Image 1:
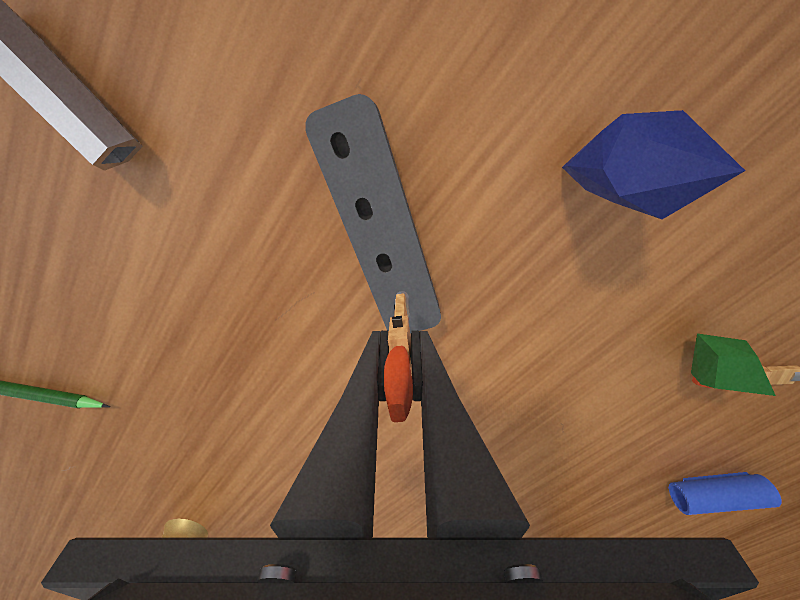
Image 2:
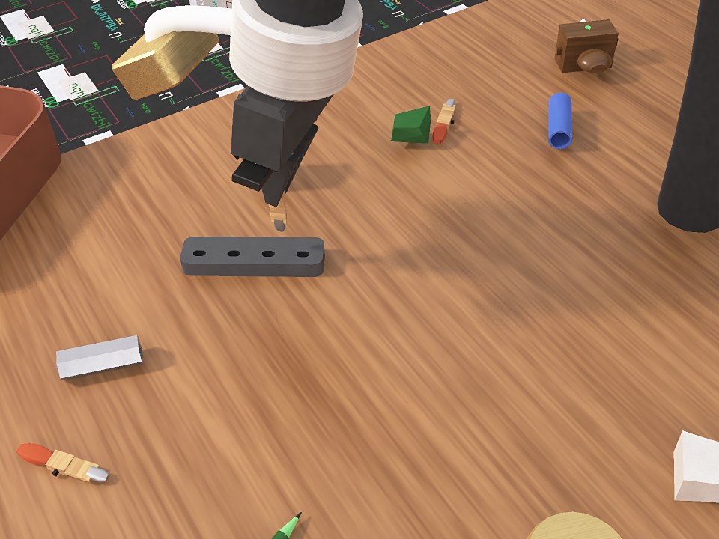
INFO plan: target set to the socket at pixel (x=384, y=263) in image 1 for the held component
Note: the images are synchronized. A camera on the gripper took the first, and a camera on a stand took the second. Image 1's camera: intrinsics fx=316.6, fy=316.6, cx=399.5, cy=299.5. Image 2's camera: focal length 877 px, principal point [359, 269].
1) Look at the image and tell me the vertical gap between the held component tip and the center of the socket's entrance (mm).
16.5 mm
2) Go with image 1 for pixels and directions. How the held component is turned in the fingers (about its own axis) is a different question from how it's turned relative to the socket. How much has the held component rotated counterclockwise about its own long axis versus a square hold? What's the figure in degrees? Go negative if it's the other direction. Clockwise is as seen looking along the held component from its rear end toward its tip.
+8
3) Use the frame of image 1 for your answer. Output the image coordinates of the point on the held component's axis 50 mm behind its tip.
[398, 389]
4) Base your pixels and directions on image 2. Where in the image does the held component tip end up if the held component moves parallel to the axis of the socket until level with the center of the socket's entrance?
[282, 248]
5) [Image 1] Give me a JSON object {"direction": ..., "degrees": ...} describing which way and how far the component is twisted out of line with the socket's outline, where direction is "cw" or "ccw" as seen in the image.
{"direction": "cw", "degrees": 10}
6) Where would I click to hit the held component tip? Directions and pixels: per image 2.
[280, 230]
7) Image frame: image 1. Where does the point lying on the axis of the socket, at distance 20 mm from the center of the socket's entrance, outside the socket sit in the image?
[380, 282]
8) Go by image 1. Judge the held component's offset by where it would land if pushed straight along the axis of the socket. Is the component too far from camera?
Yes
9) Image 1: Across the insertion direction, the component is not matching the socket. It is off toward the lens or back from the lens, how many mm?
Back from the lens, 6.2 mm.
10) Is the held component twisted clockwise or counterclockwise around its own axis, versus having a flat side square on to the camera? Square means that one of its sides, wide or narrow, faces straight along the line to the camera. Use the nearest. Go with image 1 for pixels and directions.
counterclockwise
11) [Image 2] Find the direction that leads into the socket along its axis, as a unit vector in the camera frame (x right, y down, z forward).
[0.03, 0.70, 0.71]
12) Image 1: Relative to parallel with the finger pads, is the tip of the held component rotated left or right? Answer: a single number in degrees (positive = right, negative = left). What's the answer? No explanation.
+2
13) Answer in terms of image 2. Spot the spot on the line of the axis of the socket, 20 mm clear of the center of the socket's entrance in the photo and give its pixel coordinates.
[265, 231]
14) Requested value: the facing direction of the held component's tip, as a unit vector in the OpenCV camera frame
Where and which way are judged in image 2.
[0.03, 0.69, 0.72]
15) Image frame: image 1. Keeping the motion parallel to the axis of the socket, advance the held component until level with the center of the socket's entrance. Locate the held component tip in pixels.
[403, 278]
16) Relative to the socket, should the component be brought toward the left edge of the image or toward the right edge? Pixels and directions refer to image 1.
It should be brought toward the left edge.
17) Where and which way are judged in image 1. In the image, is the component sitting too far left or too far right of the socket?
Right
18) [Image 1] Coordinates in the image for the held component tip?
[402, 296]
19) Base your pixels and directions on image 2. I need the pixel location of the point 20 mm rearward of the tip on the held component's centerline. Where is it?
[277, 207]
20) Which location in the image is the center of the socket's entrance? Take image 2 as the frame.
[268, 253]
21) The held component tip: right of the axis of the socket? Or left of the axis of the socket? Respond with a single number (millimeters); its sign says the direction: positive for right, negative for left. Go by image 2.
+10.2
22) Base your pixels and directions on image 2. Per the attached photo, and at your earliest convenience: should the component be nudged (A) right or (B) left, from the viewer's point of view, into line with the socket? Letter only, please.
B
